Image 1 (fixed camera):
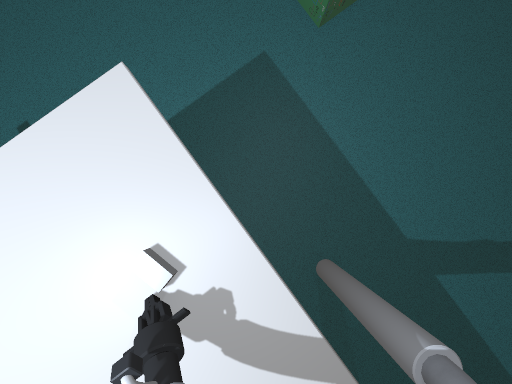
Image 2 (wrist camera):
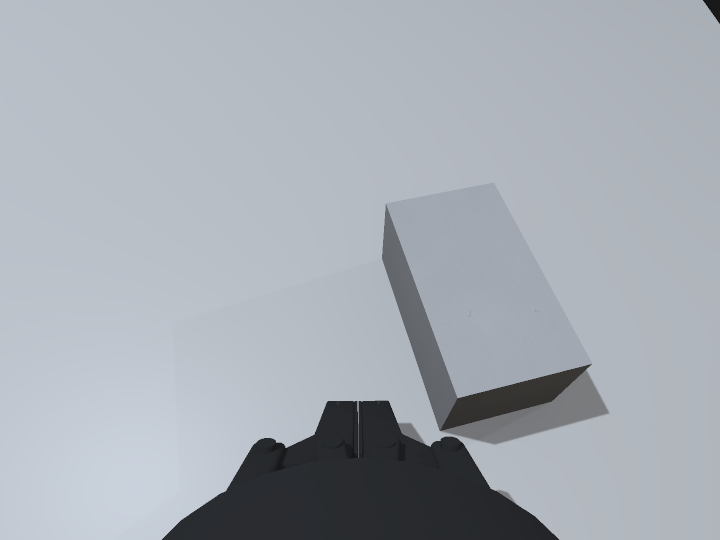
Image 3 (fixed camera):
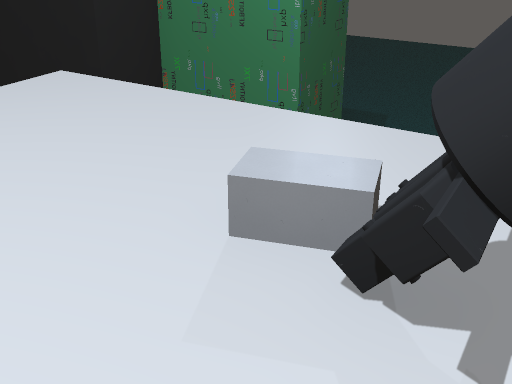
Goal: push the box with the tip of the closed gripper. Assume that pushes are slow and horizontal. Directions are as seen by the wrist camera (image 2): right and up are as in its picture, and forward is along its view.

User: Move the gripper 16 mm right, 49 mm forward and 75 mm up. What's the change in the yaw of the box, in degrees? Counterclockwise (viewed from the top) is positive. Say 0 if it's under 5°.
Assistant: -11

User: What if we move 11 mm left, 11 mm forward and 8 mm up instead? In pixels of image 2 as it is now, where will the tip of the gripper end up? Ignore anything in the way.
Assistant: (323, 396)
